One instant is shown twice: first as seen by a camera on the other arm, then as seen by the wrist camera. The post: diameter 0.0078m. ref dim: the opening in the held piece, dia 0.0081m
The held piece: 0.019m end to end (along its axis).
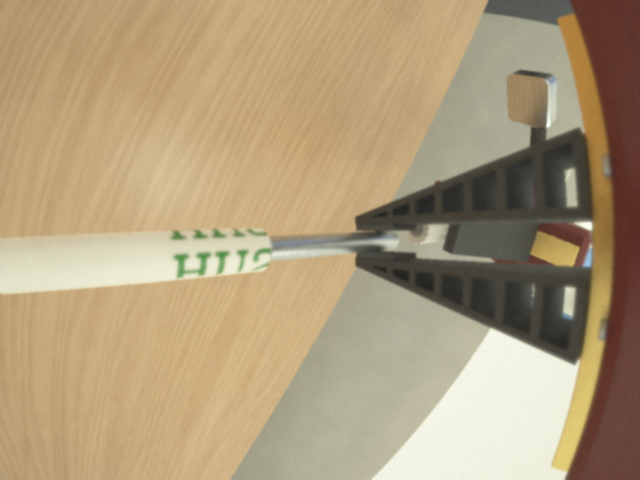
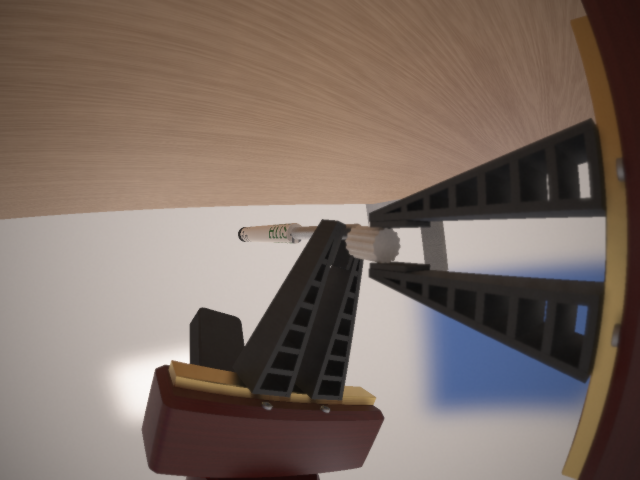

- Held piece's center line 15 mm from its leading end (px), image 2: [380, 244]
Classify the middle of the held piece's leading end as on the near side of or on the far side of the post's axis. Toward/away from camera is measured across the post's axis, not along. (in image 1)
Near side
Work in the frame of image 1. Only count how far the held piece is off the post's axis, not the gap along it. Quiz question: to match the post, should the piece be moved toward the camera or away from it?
Away from it
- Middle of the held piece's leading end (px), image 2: [359, 241]
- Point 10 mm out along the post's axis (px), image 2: [373, 231]
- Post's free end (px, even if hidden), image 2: [359, 231]
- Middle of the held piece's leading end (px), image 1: [416, 228]
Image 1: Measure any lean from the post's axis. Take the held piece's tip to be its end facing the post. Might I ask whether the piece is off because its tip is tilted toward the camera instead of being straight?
No
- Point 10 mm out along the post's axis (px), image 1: [407, 238]
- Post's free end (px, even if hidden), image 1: [393, 239]
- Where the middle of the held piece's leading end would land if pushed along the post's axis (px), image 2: [348, 241]
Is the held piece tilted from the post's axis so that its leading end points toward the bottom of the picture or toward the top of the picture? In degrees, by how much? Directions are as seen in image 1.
Down, 2 degrees
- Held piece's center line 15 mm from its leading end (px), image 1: [436, 226]
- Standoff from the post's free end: 0.79 cm
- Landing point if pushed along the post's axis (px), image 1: [405, 228]
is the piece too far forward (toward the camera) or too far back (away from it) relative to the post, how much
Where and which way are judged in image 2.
too far forward, 6.5 mm
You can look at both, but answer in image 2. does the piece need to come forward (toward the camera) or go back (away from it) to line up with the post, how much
back, 6.5 mm
